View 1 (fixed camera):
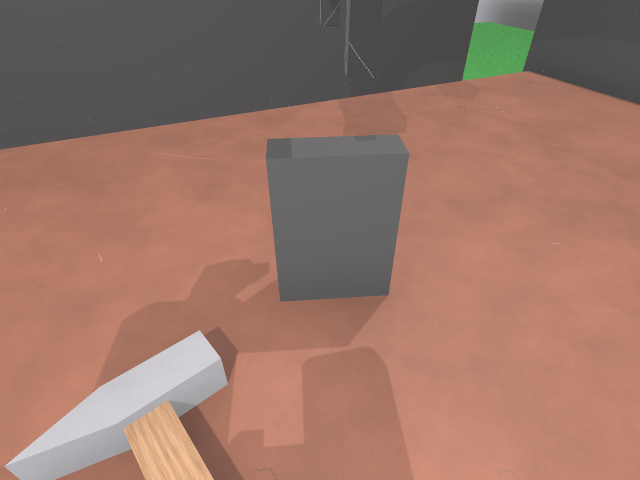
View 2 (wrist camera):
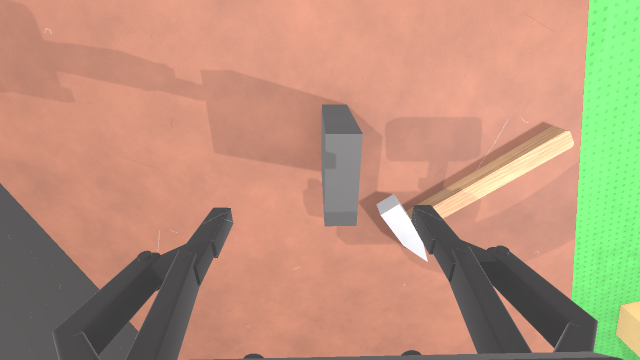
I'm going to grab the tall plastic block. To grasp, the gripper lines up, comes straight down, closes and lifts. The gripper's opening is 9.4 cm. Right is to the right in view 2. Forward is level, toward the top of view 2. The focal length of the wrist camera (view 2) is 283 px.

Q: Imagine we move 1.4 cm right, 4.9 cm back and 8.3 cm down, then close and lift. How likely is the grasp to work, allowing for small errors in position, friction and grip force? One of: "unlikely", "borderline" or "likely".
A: unlikely

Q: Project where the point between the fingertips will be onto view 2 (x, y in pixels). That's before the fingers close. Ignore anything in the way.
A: (335, 211)

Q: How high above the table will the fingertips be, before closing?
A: 5.7 cm
